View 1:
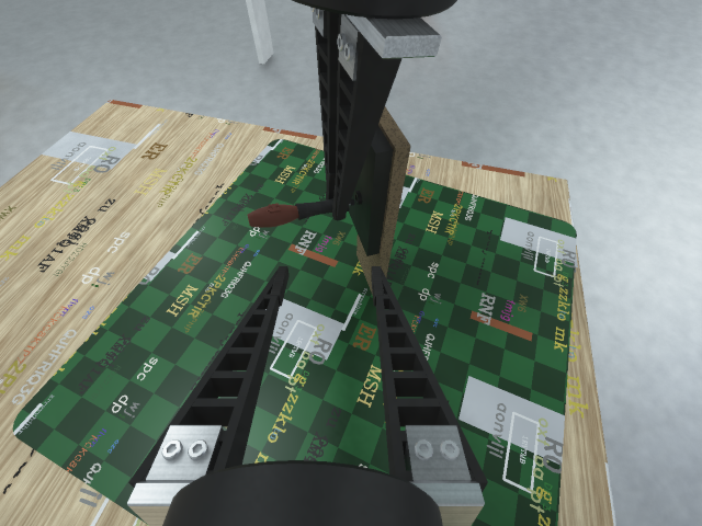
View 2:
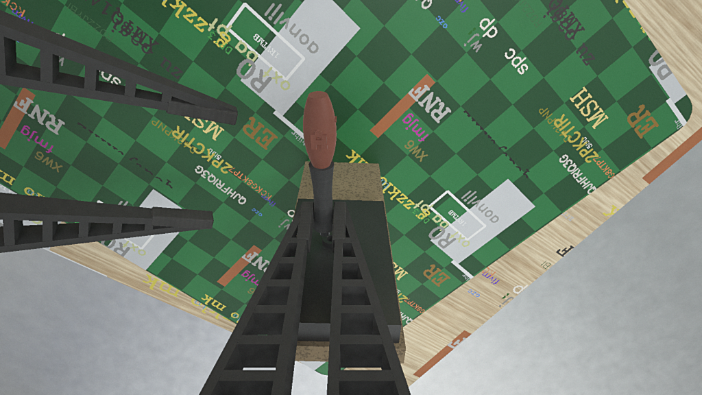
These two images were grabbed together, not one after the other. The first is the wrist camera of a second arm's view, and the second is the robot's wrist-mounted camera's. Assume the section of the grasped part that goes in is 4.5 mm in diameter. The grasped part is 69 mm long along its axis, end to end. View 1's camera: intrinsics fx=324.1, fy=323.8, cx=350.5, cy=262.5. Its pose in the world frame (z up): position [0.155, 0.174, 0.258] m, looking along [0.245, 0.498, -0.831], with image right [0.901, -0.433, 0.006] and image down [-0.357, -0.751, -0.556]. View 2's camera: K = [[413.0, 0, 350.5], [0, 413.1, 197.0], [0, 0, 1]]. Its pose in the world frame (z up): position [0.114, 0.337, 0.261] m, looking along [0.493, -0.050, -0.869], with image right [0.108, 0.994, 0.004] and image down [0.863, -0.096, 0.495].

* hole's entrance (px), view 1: (356, 198)
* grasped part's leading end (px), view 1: (353, 201)
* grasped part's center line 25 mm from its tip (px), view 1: (317, 208)
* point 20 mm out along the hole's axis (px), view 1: (327, 204)
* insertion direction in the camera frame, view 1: [0.95, -0.24, 0.17]
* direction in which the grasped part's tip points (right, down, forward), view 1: [0.94, -0.22, 0.28]
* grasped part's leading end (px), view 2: (324, 233)
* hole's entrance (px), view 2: (332, 238)
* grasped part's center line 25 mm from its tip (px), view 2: (322, 190)
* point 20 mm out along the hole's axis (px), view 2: (332, 202)
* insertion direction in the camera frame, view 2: [-0.04, 0.87, 0.49]
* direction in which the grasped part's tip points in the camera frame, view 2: [0.00, 0.81, 0.58]
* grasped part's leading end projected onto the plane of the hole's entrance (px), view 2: (324, 238)
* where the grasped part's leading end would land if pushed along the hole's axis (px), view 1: (357, 201)
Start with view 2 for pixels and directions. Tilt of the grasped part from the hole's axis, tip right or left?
right
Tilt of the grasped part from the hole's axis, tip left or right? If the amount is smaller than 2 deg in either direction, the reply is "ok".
right
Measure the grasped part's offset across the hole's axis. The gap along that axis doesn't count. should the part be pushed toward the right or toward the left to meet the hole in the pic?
toward the right
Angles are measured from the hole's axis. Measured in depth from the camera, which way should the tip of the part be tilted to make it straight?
Toward the camera
